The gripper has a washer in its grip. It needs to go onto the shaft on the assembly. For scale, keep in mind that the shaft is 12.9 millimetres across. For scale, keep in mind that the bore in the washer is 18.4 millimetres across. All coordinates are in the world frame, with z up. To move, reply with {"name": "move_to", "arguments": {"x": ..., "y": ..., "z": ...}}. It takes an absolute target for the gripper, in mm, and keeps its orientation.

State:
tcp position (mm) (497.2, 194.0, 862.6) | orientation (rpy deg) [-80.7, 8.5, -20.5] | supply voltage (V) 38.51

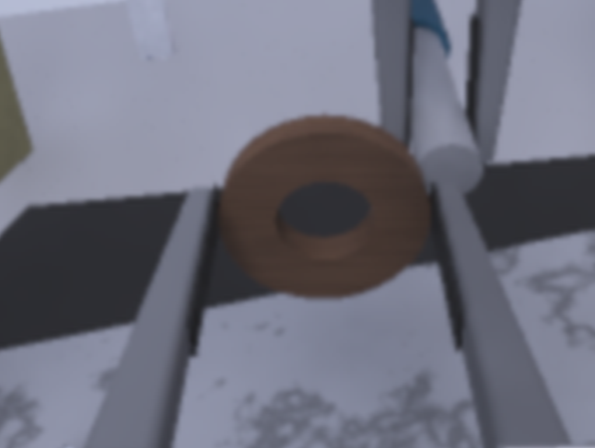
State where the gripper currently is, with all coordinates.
(497.2, 194.0, 862.6)
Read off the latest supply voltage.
38.51 V
